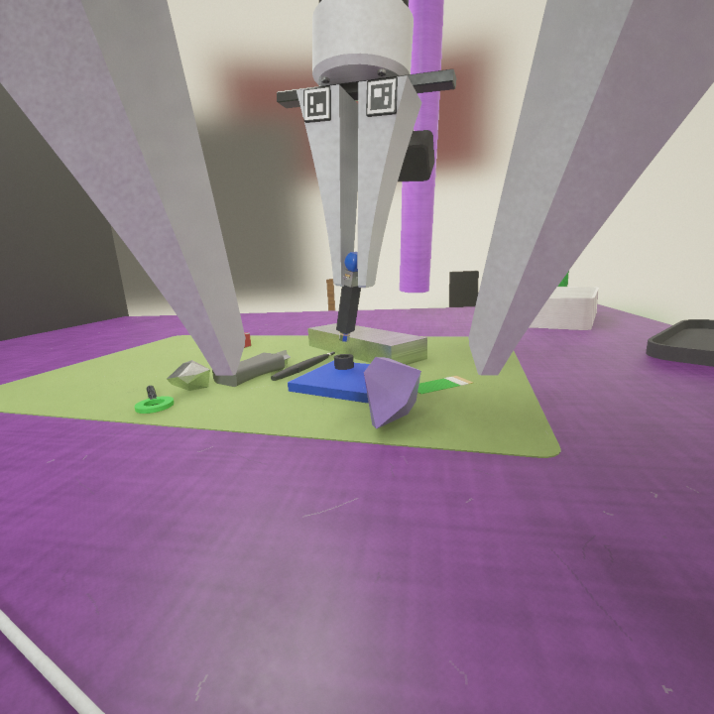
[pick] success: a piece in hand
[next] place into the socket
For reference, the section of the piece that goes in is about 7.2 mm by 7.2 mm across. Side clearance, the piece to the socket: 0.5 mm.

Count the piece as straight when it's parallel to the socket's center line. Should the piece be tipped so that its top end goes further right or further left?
left

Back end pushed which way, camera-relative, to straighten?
Away from the camera.

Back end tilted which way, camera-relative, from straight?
Toward the camera.

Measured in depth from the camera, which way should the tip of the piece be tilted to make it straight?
Toward the camera
